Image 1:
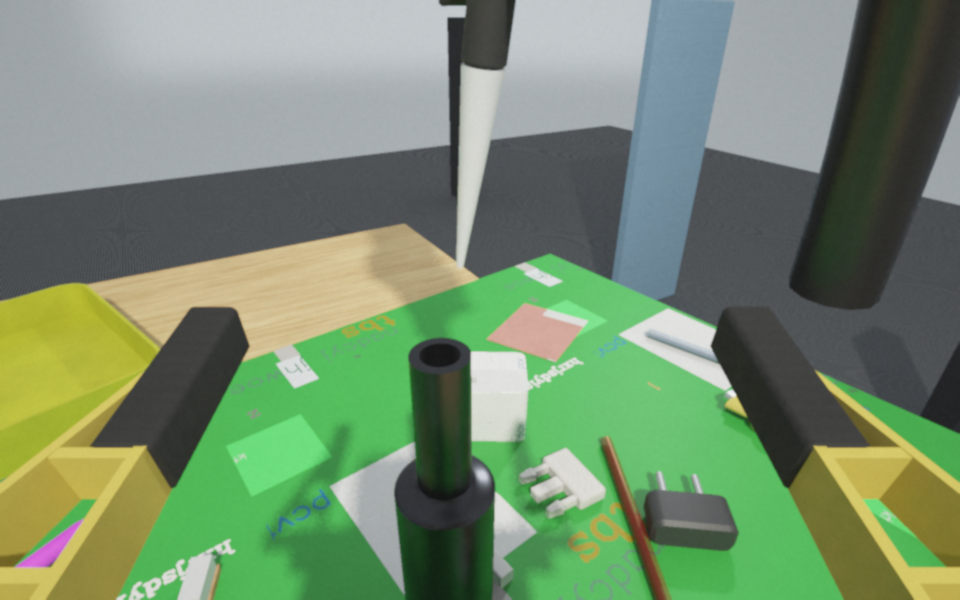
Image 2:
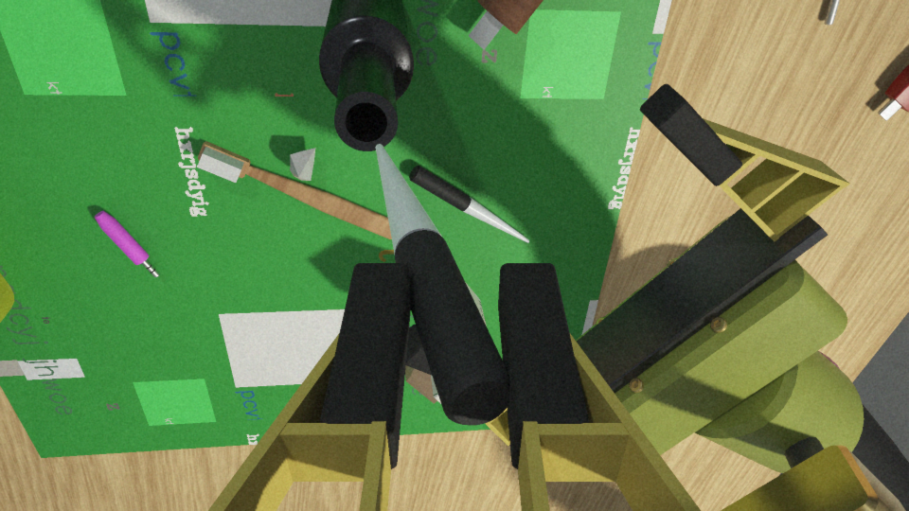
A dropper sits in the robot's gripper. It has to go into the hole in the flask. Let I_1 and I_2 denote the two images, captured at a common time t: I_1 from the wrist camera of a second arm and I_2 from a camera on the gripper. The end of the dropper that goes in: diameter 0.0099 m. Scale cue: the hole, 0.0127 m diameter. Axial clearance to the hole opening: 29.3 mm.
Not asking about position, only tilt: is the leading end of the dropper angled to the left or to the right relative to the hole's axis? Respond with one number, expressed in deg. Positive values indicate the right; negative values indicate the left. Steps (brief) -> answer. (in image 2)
Leading end at (379, 147)
50 mm back along its center line: (419, 247)
If it were straight, that would be at (382, 259)
The difference has a component of 36.2 px to the right
At about 5.26 px/mm, that's 36.2 / 5.26 = 6.9 mm
Its tail end leans asin(6.9 / 50) = 8° that way, so its leading end points to the left
Answer: -8
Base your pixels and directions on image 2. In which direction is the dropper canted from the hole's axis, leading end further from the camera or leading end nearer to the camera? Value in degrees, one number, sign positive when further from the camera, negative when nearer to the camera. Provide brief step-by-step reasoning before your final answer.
Leading end at (379, 147)
50 mm back along its center line: (419, 247)
If it were straight, that would be at (382, 259)
The difference has a component of 9.5 px nearer to the camera
At about 4.3 px/mm, that's 9.5 / 4.3 = 2.2 mm
Its tail end leans asin(2.2 / 50) = 3° that way, so its leading end points further from the camera
Answer: +3
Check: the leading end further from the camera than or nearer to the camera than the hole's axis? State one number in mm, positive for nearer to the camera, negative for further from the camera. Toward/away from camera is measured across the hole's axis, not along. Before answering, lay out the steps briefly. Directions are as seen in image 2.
Image 2: leading end at (379, 147), hole at (366, 122)
Image 1: leading end at (459, 266), hole at (439, 354)
Let g be the gap along the axis, d the offset away from image 2's camera, and s the offset to the right in image 2
s ≈ 3.5 mm
In image 2 it looks 6.2 mm out along the axis: 0.38 g + 0.92 d - 0.02 s = 6.2
In image 1 it looks 24.1 mm out along the axis: 0.82 g - 0.3 d - 0.48 s = 24.1
Solving: g = 29.5 mm, d = -5.4 mm
Answer: +5.4
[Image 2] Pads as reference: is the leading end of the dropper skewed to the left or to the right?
left
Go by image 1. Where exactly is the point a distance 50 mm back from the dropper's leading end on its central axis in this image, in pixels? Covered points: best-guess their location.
(482, 72)
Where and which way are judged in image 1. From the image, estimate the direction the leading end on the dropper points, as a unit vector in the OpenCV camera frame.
[-0.12, 0.83, 0.55]
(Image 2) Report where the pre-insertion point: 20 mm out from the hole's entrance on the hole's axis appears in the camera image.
(366, 150)
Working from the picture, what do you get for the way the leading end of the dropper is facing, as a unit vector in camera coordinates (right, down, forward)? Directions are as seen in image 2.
[-0.25, -0.53, 0.81]
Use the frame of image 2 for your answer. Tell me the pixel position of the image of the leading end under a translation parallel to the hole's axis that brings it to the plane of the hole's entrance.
(378, 106)
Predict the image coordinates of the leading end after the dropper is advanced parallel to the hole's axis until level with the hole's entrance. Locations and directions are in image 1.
(461, 354)
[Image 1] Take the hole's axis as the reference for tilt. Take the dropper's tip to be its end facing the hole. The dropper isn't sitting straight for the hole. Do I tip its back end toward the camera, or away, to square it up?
Away
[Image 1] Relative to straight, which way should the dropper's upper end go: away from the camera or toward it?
Its upper end should go away from the camera.
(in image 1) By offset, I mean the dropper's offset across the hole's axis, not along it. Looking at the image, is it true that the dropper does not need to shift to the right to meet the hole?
Yes
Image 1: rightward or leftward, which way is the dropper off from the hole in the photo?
rightward
